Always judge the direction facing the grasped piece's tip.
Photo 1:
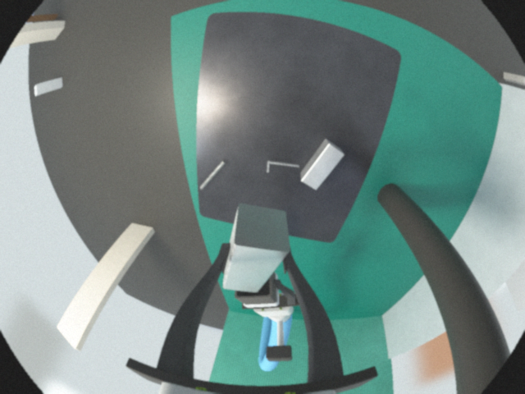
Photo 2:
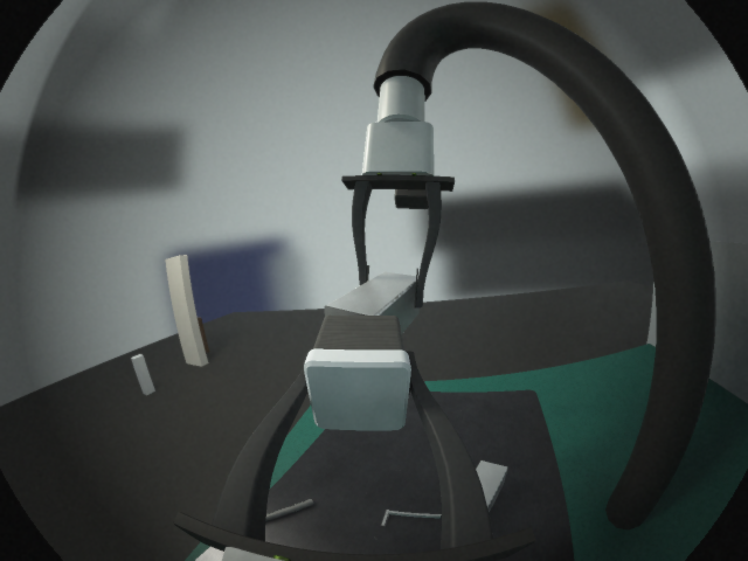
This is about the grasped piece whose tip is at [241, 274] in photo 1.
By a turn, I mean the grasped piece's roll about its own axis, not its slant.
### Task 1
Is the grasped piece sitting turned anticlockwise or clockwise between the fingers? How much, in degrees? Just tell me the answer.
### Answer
0°
